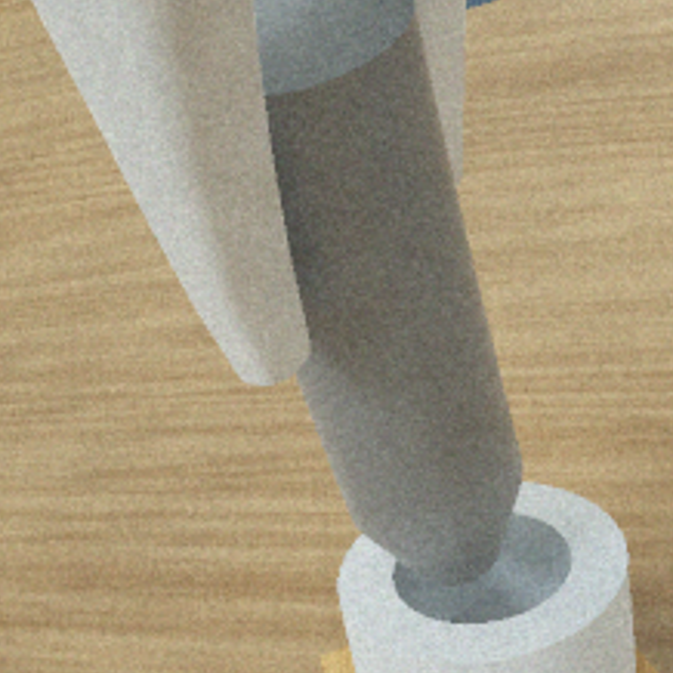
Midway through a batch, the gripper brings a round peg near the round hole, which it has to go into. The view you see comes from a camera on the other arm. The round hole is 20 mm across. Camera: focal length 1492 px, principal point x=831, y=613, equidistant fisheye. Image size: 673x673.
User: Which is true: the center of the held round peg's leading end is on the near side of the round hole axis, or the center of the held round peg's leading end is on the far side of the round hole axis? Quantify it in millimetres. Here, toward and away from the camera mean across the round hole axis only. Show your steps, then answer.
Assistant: Tip at x=456, y=549, round hole at x=481, y=565
Gap along the axis ≈ 1.4 mm
Pushed straight in, it lands at x=458, y=559
Its miss has a component of 9.1 px to the far side
Scale that way ≈ 5.46 px/mm
Offset = 9.1 / 5.46 = 1.7 mm
Final answer: far side, 1.7 mm
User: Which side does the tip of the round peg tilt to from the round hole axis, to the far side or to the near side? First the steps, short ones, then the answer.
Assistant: If it were straight, the round peg would be seen about 54° from end-on
It's seen about 41° from end-on
Its rear end leans 54 - 41 = 13° to the near side, so its tip points to the far side
Final answer: far side
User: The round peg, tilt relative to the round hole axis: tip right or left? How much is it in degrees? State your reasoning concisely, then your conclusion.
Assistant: Tip at x=456, y=549
50 mm back along its center line: x=343, y=185
If it were straight, that would be at x=400, y=118
The difference has a component of 60.8 px left
At about 11.12 px/mm, that's 60.8 / 11.12 = 5.5 mm
Its rear end leans asin(5.5 / 50) = 6° that way, so its tip points right
Final answer: right, 6°
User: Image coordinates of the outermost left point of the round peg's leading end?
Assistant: x=412, y=560
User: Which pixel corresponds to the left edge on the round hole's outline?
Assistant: x=392, y=579
